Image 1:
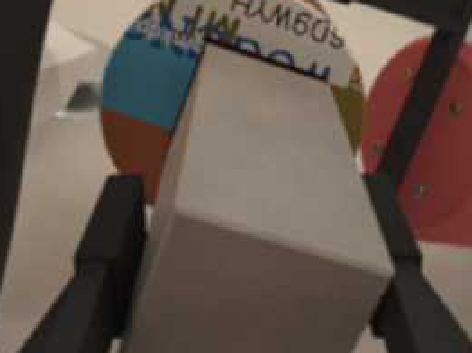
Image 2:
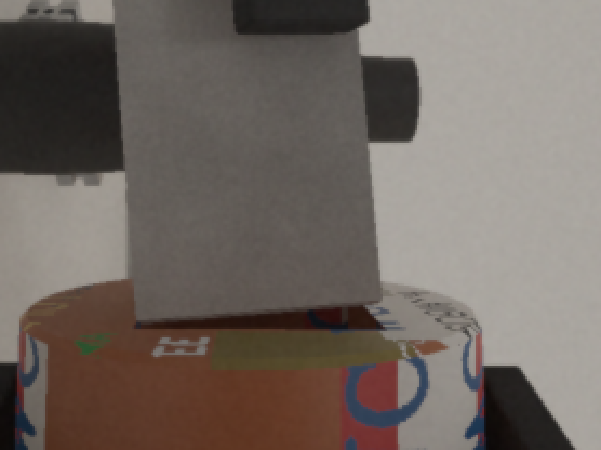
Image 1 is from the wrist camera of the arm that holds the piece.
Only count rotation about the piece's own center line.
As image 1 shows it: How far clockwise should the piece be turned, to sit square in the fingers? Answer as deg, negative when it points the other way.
-20

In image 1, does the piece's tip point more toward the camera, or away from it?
Away

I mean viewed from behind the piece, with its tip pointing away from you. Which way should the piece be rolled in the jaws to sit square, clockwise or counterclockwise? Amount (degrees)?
20° counterclockwise
